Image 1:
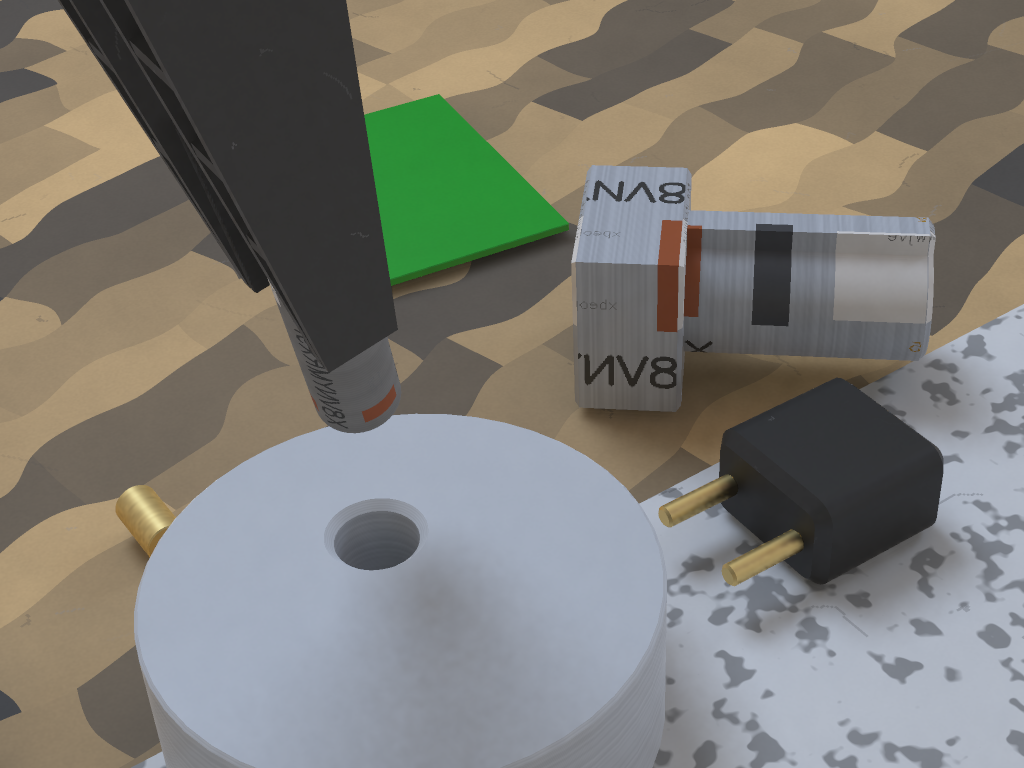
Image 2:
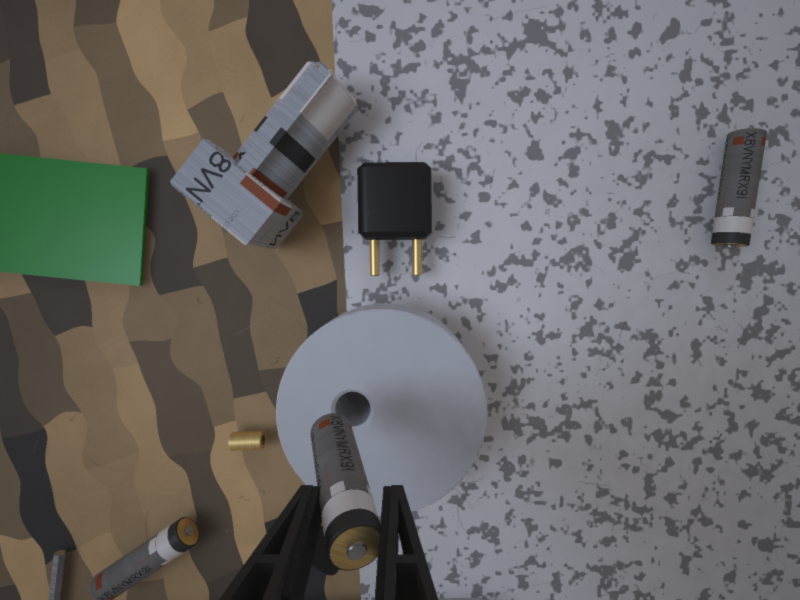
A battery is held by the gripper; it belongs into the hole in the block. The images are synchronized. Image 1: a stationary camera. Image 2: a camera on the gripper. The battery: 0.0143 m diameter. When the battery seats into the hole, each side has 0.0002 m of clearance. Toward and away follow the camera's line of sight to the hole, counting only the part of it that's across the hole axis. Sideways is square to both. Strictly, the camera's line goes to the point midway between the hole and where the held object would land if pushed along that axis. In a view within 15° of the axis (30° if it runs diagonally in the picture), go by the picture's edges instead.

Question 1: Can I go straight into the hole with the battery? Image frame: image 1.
No. Swing the battery's back end 5° right and 21° farther from the camera, pivoting on its tip. Shift the battery 4.3 mm closer to the camera. Then slide it straight in.

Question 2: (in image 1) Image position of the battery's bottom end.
[358, 395]

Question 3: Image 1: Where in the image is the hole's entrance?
[376, 533]

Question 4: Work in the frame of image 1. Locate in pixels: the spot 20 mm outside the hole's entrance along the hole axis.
[364, 443]

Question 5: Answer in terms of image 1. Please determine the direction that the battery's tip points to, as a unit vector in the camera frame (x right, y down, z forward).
[0.07, 0.51, 0.86]

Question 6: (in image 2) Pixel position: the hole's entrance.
[352, 410]

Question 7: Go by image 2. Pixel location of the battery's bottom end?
[331, 430]

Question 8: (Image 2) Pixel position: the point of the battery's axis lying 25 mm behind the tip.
[341, 479]

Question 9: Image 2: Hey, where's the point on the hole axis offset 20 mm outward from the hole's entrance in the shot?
[345, 428]

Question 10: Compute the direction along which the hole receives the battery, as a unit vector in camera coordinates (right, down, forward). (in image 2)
[0.00, -0.07, 1.00]

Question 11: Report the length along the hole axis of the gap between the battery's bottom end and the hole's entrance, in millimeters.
26.6

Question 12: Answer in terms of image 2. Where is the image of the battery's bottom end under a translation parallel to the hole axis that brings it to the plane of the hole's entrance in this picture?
[342, 406]

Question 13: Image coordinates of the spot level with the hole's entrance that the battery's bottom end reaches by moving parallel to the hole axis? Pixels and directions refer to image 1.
[373, 516]
